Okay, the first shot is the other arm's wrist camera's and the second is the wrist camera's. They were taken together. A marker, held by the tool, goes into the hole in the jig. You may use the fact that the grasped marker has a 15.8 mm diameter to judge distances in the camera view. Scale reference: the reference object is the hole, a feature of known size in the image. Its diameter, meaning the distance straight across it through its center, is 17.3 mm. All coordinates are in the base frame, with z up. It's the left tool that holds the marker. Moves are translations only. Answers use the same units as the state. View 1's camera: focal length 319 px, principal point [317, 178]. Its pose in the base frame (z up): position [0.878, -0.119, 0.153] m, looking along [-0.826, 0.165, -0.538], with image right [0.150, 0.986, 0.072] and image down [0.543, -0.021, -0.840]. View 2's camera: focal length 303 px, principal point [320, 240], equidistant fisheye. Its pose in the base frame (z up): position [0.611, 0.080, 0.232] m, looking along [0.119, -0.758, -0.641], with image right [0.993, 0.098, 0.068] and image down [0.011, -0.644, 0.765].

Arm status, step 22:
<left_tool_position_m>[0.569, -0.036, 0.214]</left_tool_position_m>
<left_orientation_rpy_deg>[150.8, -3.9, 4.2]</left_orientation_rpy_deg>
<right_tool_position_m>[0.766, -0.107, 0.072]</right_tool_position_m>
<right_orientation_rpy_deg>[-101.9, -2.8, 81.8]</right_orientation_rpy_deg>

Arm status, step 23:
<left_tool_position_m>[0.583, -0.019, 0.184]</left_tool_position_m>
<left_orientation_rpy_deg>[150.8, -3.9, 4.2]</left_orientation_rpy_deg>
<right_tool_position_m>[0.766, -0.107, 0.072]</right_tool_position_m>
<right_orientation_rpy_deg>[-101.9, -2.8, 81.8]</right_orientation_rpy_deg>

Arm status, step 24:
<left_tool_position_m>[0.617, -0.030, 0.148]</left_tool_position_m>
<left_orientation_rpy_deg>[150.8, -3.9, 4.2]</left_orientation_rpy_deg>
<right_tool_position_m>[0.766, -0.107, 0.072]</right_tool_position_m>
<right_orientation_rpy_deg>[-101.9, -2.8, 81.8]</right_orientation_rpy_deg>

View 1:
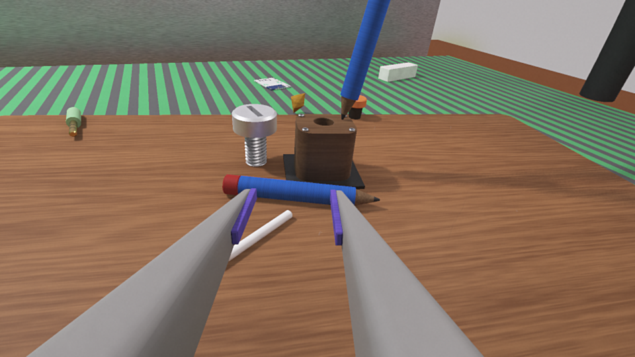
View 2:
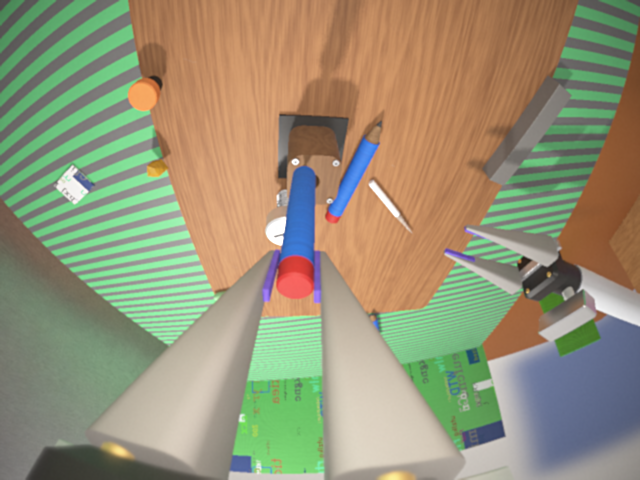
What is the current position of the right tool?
[0.766, -0.107, 0.072]
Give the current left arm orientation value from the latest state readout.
[150.8, -3.9, 4.2]
